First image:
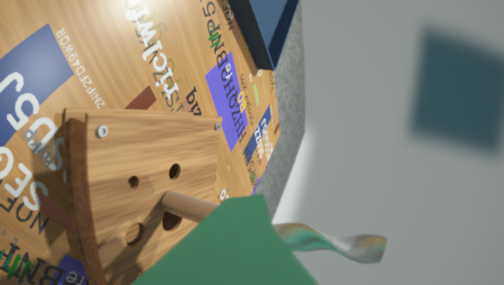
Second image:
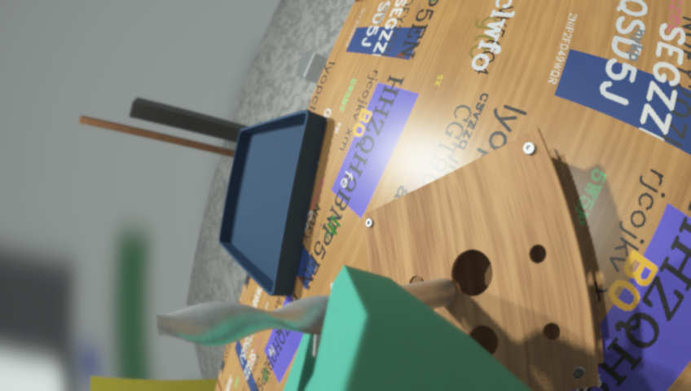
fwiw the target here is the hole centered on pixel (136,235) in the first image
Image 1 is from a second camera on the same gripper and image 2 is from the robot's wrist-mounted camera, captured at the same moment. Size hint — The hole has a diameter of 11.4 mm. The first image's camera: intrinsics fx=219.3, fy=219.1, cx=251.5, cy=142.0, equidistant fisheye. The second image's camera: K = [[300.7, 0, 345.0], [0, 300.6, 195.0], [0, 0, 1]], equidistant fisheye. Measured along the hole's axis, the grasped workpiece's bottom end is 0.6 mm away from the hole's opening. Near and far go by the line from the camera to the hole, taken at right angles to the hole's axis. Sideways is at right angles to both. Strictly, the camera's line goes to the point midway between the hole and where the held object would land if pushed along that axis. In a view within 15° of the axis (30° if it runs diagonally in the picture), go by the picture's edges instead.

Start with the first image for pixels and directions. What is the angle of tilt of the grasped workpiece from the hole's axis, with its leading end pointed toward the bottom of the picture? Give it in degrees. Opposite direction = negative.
+3

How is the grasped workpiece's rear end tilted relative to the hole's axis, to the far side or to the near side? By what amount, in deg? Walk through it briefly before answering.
If it were straight, the grasped workpiece would be seen about 52° from end-on
It's seen about 46° from end-on
Its rear end leans 52 - 46 = 6° to the near side, so its leading end points to the far side
Final answer: 6° to the near side

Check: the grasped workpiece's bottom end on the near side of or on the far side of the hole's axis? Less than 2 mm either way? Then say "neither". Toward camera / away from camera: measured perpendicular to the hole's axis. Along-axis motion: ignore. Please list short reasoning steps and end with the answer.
The first image: leading end at (168, 200), hole at (136, 235)
The second image: leading end at (445, 291), hole at (481, 342)
Let g be the gap along the axis, d the offset away from the first image's camera, and s the offset downward in the first image
s ≈ -21.1 mm
In the first image it looks 3.6 mm out along the axis: 0.75 g + 0.65 d + 0.1 s = 3.6
In the second image it looks 3.5 mm out along the axis: 0.48 g - 0.76 d - 0.44 s = 3.5
Solving: g = 0.7 mm, d = 8.0 mm
Final answer: Far side

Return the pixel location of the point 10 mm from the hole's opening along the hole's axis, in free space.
(152, 246)

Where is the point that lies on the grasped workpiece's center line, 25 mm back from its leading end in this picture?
(212, 215)

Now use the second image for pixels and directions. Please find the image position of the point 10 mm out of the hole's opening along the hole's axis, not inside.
(467, 349)

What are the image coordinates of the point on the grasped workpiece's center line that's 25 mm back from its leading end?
(393, 302)

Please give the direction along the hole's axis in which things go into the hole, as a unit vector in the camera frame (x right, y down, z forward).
[0.78, 0.16, 0.61]

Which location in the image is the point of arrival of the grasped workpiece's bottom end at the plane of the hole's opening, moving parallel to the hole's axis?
(446, 291)

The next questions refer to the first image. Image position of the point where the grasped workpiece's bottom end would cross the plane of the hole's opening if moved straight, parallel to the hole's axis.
(167, 200)

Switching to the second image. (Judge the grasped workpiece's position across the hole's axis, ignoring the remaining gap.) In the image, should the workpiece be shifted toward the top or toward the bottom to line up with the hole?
Toward the bottom
